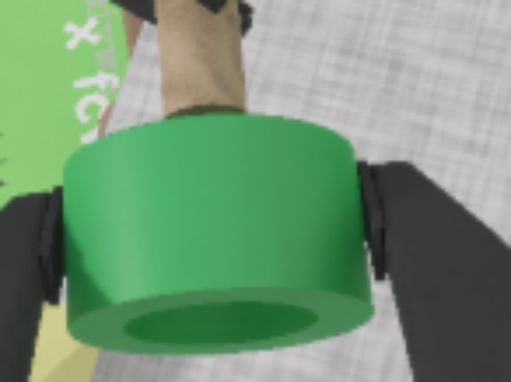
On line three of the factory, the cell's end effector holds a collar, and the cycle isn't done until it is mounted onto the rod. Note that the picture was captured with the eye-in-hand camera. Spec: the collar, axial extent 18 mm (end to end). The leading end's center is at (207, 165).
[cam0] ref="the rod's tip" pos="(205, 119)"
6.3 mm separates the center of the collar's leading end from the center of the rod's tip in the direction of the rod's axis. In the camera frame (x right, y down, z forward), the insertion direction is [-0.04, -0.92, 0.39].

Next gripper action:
It's lined up and straight, so guide it straight on.
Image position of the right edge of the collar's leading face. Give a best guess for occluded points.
(354, 154)
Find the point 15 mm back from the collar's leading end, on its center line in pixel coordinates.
(218, 300)
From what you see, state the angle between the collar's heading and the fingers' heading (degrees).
46°
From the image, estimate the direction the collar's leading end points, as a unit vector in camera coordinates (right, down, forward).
[-0.04, -0.92, 0.39]
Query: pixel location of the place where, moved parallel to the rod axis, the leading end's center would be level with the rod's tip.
(203, 111)
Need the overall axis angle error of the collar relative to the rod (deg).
0°
